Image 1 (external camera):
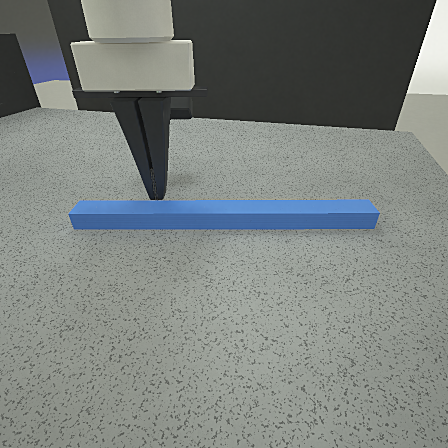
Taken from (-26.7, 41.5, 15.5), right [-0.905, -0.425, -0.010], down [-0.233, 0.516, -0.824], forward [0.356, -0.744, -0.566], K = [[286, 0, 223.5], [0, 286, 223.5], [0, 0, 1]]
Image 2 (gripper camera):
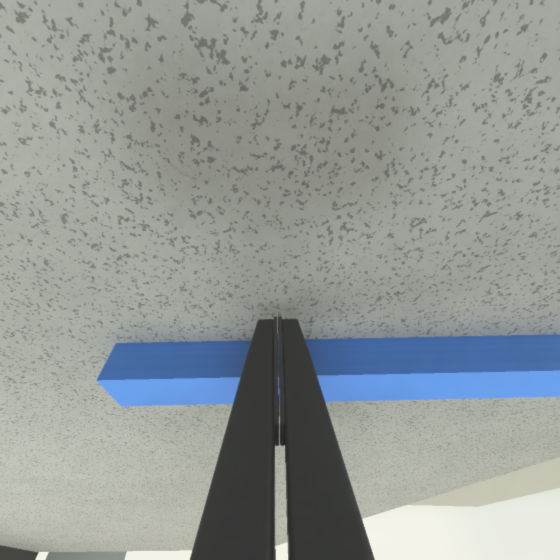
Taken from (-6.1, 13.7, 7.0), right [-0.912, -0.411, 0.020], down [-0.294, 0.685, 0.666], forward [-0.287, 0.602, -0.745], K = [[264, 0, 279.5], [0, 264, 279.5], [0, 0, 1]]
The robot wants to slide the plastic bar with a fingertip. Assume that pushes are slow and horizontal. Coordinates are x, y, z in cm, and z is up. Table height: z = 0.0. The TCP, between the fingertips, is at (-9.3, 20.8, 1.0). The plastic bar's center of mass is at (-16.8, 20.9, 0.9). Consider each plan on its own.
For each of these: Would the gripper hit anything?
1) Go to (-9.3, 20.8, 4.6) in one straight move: No.
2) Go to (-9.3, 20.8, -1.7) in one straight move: Yes.
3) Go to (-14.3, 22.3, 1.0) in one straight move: Yes.
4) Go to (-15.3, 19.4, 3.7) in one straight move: No.
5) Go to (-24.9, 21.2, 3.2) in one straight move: Yes.
